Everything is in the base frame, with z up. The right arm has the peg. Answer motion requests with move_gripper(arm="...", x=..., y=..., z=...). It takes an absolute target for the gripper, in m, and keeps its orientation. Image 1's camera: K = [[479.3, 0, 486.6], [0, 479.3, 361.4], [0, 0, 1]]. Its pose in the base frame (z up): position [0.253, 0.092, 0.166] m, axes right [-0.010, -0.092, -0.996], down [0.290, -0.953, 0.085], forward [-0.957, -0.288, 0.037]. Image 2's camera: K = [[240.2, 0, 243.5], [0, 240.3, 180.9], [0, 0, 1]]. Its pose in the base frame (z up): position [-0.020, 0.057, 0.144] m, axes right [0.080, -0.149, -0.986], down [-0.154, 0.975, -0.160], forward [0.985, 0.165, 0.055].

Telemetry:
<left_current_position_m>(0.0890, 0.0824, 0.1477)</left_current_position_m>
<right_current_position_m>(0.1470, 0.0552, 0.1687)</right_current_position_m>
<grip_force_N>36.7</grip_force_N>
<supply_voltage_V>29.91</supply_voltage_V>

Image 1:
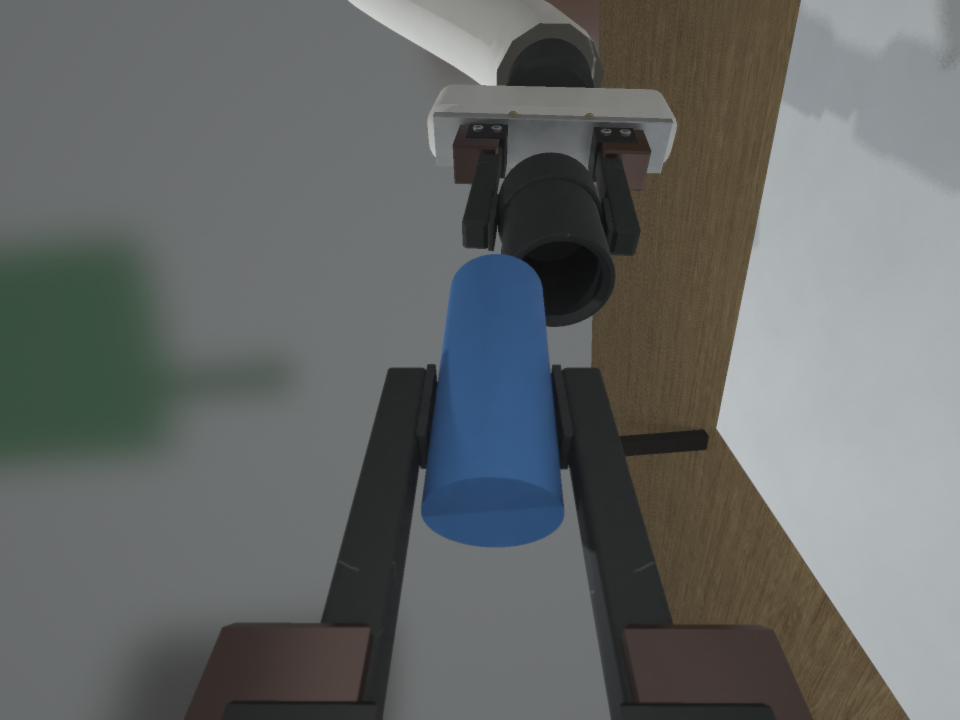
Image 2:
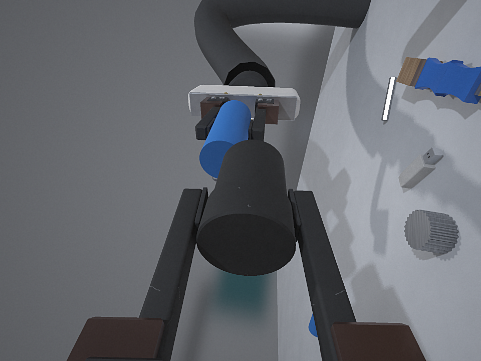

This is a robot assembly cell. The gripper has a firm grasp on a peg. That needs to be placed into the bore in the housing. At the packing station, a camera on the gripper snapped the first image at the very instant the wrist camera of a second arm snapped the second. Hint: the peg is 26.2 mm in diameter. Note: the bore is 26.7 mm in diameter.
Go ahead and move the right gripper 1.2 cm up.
move_gripper(arm="right", x=0.1470, y=0.0552, z=0.1807)
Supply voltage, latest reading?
29.91 V
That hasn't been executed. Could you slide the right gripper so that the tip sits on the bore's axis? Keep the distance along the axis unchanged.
move_gripper(arm="right", x=0.1464, y=0.0517, z=0.1506)
